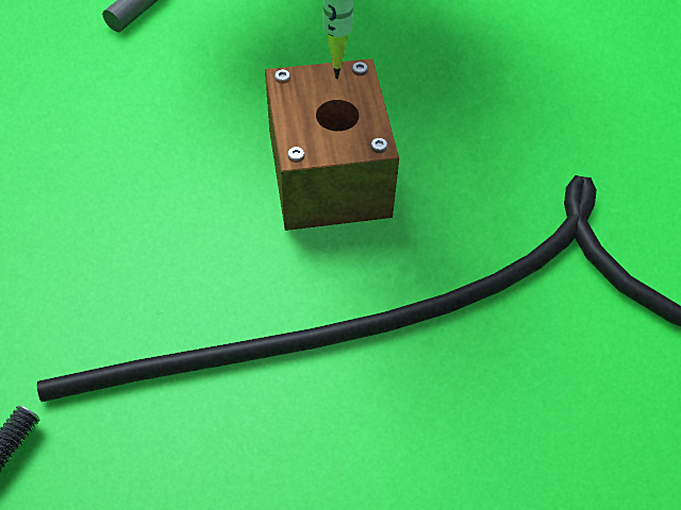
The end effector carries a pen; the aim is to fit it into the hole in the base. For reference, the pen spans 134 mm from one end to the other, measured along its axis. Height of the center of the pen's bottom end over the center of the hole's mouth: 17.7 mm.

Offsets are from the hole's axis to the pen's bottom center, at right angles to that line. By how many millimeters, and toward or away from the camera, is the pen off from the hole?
1.5 mm toward the camera.
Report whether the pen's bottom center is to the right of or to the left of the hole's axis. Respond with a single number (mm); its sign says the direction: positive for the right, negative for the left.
-0.4
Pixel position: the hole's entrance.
(337, 115)
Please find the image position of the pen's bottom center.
(336, 78)
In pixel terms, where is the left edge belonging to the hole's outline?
(315, 114)
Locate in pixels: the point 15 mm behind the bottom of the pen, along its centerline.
(337, 40)
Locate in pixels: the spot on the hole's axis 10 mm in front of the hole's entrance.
(337, 92)
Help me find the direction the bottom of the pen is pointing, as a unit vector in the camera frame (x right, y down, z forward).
[-0.02, 0.56, 0.83]
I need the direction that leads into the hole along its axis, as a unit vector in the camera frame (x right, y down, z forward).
[-0.02, 0.56, 0.83]
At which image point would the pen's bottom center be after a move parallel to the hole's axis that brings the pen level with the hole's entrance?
(336, 118)
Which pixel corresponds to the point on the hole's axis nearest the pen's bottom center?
(338, 74)
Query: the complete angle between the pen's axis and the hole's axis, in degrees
0°
